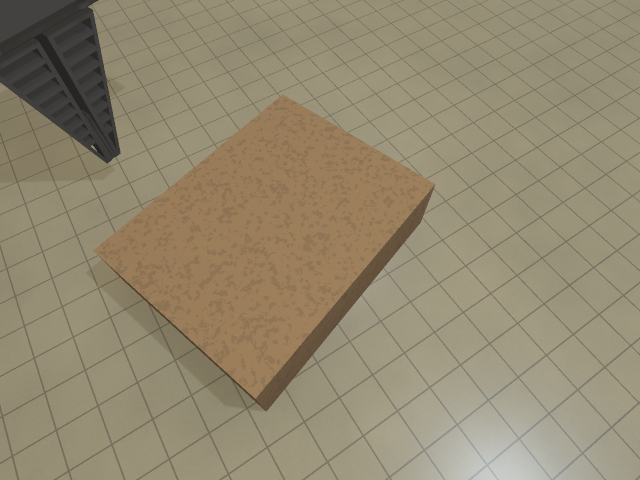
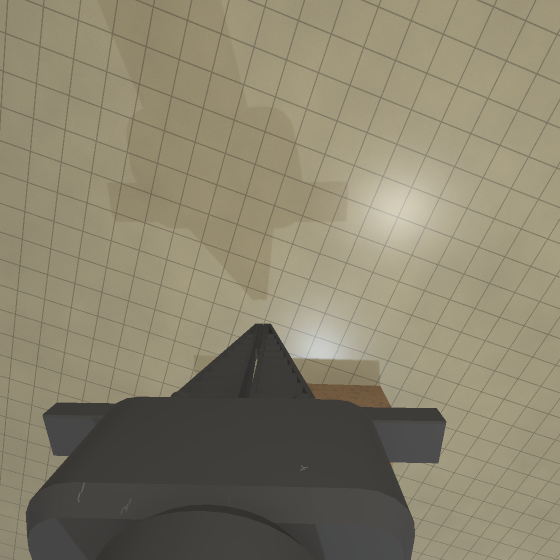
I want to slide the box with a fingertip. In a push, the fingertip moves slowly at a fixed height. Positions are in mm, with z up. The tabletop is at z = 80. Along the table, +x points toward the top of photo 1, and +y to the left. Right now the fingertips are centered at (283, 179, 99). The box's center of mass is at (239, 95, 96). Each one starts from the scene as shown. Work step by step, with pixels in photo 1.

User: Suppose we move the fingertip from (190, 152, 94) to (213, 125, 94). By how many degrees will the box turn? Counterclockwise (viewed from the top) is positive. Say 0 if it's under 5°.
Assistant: Center of mass: (275, 235)
Path: (127, 344) to (201, 290)
The line of the push goes through the center of mass.
That leaves almost no lever to turn it.
Answer: 0

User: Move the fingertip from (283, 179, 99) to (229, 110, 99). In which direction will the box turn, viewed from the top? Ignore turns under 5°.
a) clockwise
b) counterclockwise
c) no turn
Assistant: Center of mass: (275, 235)
Path: (110, 156) to (239, 251)
Looking along the push, its line passes 17 mm right of the center of mass.
Pushing on the right turns it counterclockwise.
Answer: b

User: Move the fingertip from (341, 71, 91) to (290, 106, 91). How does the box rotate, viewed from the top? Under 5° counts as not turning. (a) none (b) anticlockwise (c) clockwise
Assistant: Center of mass: (275, 235)
Path: (327, 86) to (260, 154)
Looking along the push, its line passes 38 mm right of the center of mass.
Pushing on the right turns it counterclockwise.
Answer: b
